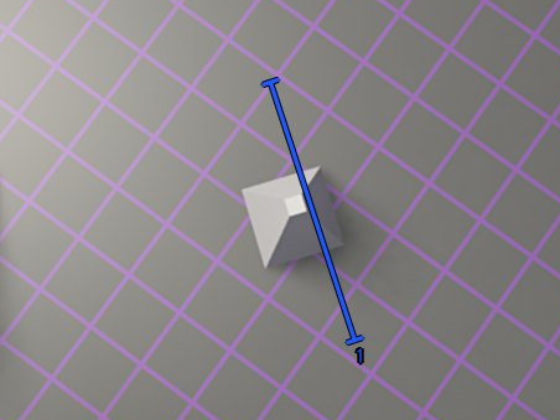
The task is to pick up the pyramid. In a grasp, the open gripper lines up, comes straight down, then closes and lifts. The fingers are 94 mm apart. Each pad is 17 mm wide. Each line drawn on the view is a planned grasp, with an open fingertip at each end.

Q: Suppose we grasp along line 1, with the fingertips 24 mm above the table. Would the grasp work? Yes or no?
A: Yes
